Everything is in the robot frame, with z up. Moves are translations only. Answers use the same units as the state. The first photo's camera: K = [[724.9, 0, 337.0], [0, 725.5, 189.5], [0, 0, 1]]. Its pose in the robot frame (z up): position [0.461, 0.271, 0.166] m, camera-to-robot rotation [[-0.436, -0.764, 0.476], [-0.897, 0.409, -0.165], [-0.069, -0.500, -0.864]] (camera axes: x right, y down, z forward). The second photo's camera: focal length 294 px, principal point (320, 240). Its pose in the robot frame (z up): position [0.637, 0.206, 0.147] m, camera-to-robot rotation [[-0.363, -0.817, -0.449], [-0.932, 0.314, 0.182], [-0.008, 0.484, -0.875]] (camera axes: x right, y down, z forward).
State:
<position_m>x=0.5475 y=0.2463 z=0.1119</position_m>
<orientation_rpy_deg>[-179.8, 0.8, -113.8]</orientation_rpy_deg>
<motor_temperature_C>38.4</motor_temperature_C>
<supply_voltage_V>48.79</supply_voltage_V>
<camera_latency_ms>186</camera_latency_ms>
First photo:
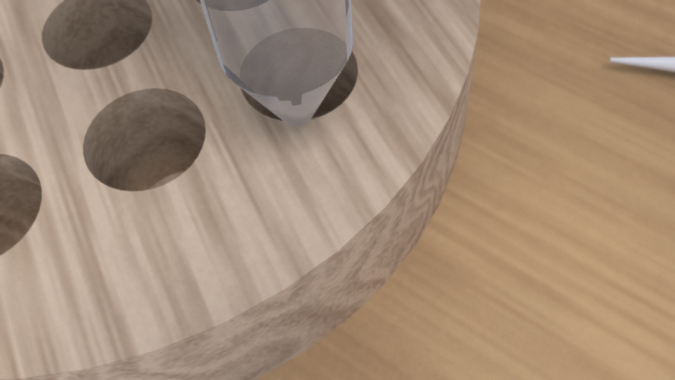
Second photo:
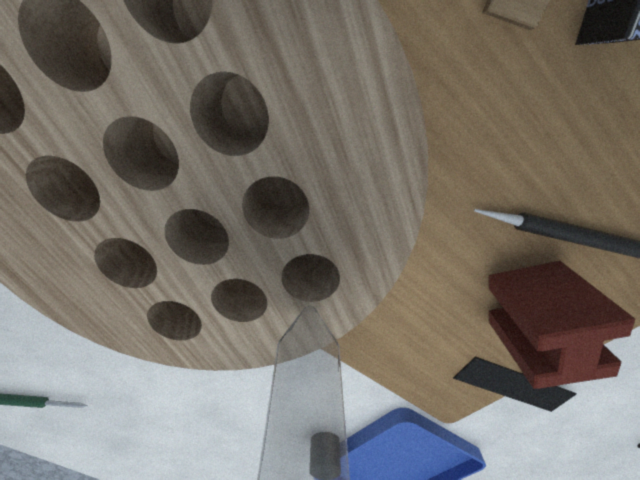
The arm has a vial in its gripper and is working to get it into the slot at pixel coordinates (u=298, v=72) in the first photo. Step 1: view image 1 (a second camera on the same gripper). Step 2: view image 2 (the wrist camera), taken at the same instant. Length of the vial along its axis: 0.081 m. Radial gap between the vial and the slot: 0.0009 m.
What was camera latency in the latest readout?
186 ms
